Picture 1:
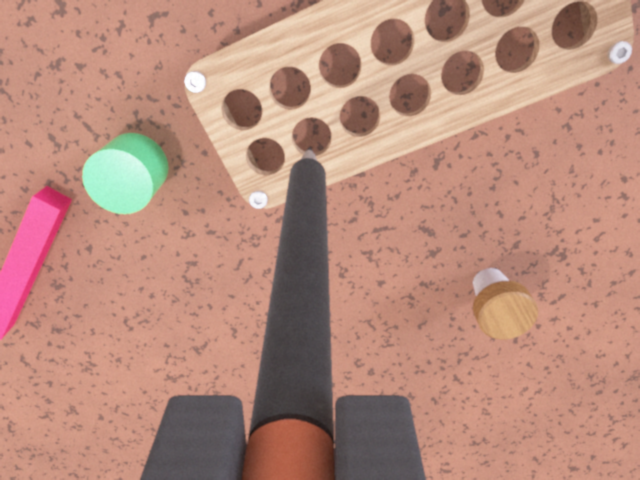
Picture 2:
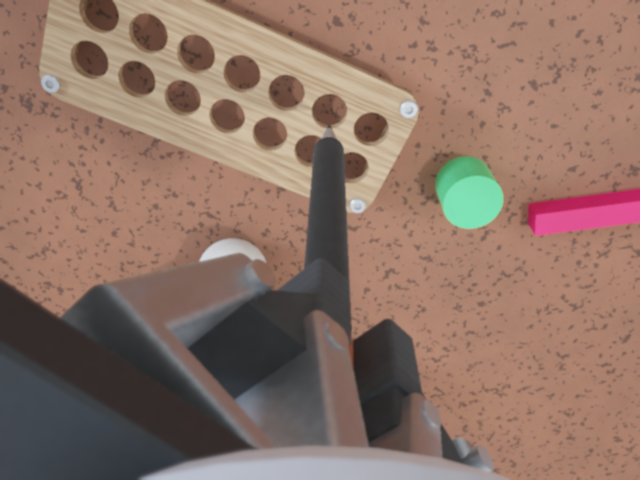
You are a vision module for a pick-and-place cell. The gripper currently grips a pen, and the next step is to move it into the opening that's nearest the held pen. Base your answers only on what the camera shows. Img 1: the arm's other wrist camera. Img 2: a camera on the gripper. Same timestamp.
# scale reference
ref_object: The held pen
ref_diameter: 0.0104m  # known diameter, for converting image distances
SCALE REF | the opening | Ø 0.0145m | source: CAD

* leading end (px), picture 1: [309, 148]
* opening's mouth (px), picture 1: [311, 137]
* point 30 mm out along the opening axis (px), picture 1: [310, 165]
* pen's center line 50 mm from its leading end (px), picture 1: [305, 212]
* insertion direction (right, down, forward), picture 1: [0.00, -0.48, 0.88]
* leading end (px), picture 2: [329, 126]
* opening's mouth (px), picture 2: [329, 111]
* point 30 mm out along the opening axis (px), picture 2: [329, 138]
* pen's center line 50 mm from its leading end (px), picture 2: [328, 183]
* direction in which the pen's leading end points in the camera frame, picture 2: [0.02, -0.52, 0.85]
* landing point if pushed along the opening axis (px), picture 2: [329, 113]
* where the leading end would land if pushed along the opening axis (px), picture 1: [310, 136]
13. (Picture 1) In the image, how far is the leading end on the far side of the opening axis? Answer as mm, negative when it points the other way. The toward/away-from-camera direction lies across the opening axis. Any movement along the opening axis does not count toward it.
0
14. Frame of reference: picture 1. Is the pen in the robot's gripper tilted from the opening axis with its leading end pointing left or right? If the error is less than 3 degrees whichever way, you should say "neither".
neither
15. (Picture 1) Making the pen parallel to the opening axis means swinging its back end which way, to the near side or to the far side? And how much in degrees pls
far side, 0.1 degrees
